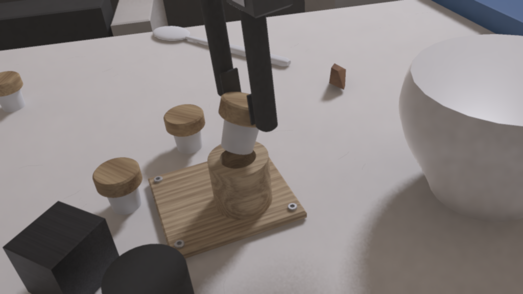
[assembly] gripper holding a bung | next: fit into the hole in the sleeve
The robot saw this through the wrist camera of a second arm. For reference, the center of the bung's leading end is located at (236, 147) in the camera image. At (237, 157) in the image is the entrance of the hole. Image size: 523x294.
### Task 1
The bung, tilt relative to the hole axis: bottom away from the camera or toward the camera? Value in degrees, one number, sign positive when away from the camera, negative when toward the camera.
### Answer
-12
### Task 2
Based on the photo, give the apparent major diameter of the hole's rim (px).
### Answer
37 px
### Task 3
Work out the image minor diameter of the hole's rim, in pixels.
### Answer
22 px
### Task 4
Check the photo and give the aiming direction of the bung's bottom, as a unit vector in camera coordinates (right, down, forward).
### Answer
[-0.21, 0.90, 0.37]
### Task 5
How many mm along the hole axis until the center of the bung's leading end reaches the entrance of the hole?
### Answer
5.8 mm
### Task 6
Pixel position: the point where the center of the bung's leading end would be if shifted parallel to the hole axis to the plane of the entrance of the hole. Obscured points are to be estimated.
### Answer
(238, 156)
